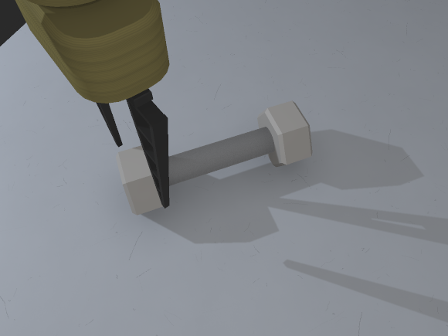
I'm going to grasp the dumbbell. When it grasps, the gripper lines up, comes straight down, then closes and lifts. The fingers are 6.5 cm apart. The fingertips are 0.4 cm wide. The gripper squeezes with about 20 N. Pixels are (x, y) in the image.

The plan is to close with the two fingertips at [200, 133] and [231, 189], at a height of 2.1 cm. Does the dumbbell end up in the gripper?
Yes.
